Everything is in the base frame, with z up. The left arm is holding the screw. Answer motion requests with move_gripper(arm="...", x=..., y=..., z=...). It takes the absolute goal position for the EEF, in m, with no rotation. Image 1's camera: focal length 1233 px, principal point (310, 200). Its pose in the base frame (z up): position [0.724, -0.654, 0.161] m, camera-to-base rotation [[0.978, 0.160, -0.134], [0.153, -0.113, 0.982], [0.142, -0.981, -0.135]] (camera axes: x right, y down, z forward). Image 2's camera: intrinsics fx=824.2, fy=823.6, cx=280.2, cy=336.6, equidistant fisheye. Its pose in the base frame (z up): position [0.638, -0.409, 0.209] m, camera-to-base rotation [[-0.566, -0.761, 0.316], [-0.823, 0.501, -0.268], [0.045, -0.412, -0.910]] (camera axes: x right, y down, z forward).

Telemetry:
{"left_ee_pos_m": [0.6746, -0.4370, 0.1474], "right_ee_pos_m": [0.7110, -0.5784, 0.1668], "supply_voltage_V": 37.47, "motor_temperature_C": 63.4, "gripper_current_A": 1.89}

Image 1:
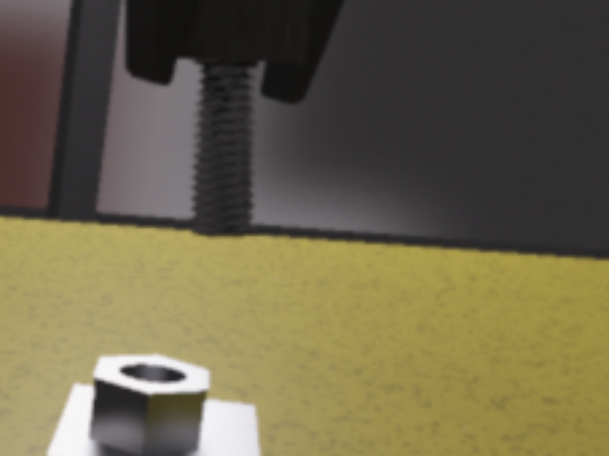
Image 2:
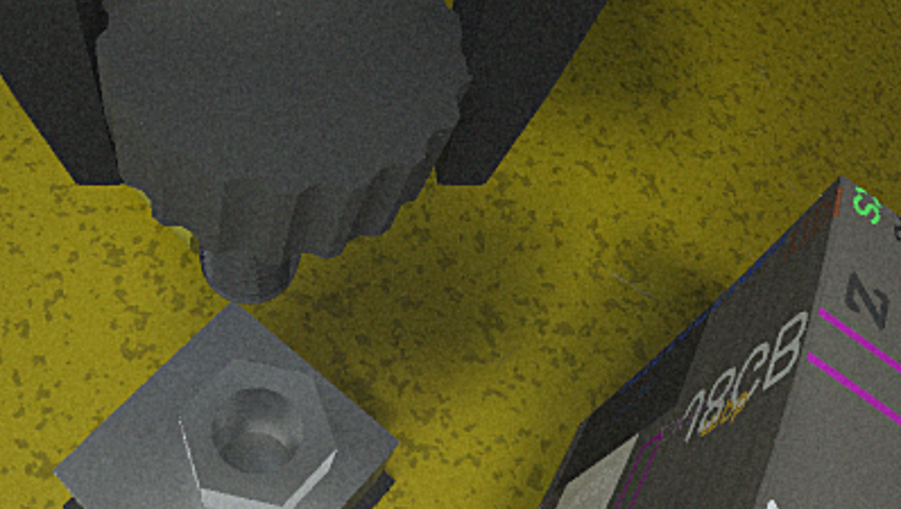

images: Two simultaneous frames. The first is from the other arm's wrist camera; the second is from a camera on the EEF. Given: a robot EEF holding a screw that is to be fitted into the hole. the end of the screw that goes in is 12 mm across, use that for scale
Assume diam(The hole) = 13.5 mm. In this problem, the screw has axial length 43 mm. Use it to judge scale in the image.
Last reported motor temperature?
63.4 C
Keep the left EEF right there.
move_gripper(arm="left", x=0.6746, y=-0.4370, z=0.1474)
